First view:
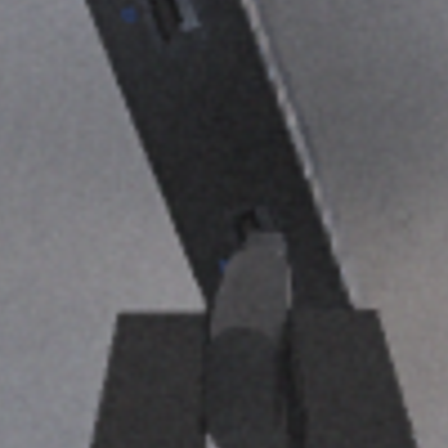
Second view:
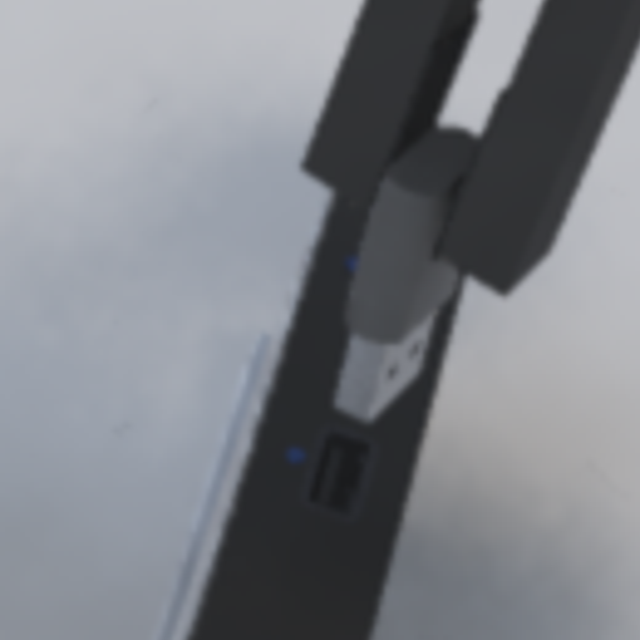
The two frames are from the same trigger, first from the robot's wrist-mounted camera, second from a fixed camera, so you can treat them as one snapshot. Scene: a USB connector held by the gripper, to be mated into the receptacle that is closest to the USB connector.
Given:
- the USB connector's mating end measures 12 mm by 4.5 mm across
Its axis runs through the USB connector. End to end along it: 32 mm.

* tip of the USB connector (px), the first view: [266, 276]
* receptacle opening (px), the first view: [263, 252]
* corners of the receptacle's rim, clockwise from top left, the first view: [229, 216], [266, 204], [297, 286], [261, 298]
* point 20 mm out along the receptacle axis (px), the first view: [268, 311]
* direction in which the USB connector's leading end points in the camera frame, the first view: [0.11, -0.22, 0.97]
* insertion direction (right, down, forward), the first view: [0.00, -0.22, 0.97]
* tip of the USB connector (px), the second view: [376, 390]
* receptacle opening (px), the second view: [339, 472]
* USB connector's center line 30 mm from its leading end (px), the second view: [432, 177]
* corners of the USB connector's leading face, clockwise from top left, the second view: [332, 406], [385, 356], [419, 373], [367, 424]
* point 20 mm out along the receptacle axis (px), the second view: [391, 345]
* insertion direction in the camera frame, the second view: [-0.33, 0.78, 0.53]
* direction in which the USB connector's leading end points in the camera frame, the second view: [-0.24, 0.83, 0.50]
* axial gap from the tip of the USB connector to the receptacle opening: 12.2 mm
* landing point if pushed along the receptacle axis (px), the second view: [344, 466]
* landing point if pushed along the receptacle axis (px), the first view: [263, 243]

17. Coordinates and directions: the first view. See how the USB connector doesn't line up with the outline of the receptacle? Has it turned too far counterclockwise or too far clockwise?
clockwise

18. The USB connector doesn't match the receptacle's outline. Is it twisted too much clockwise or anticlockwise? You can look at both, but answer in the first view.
clockwise

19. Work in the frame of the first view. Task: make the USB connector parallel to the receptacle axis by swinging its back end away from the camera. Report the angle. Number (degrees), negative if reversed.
+1

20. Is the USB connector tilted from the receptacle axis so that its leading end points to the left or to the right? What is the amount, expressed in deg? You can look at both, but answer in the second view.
right, 6°

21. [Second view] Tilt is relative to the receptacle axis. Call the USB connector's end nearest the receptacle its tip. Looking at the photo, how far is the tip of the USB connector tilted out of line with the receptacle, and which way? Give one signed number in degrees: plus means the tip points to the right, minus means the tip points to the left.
6°
